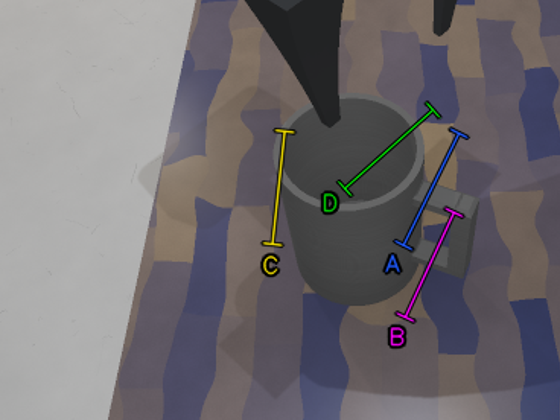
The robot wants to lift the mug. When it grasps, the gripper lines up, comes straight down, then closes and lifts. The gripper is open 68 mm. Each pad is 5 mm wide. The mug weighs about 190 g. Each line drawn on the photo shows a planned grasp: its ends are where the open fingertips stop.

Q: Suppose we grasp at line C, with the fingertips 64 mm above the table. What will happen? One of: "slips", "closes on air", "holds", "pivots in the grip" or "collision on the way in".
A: slips
